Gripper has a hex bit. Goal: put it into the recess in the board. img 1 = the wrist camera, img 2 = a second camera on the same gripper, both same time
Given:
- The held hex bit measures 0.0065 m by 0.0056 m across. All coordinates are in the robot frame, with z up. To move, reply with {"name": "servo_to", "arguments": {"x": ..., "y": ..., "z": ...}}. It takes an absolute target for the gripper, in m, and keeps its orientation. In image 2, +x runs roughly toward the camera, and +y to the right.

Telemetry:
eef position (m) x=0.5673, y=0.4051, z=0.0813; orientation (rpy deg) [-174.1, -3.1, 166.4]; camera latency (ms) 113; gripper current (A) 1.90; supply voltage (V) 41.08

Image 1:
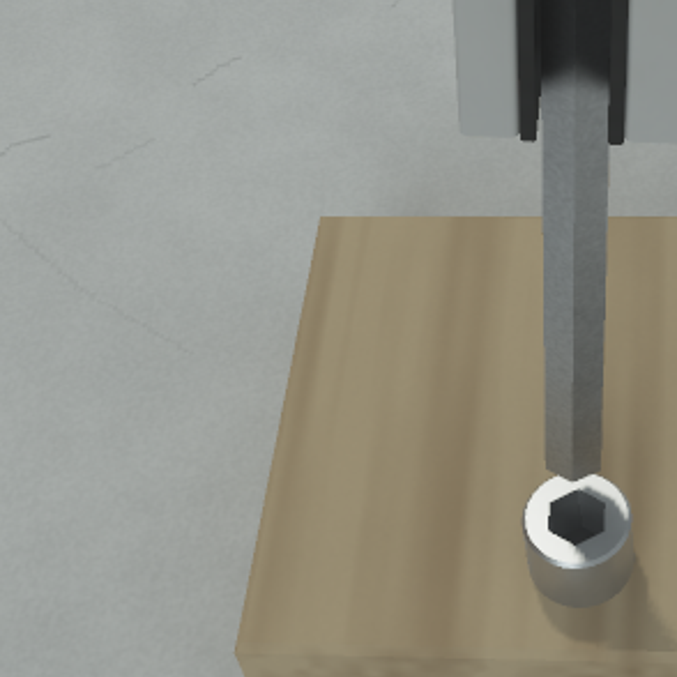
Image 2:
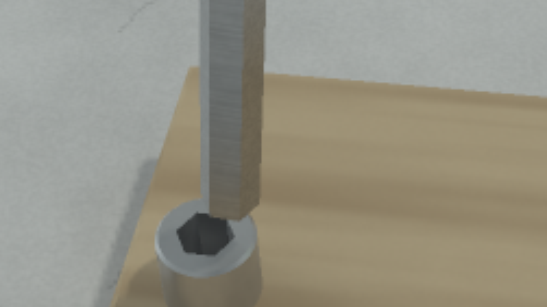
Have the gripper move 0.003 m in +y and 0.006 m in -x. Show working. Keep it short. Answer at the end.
Now at x=0.5673, y=0.4051, z=0.0813
Move by x=-0.0060, y=0.0030, z=0.0000
x: 0.5673 - 0.0060 = 0.5613
y: 0.4051 + 0.0030 = 0.4081
z: 0.0813 + 0.0000 = 0.0813
Answer: {"name": "servo_to", "arguments": {"x": 0.5613, "y": 0.4081, "z": 0.0813}}
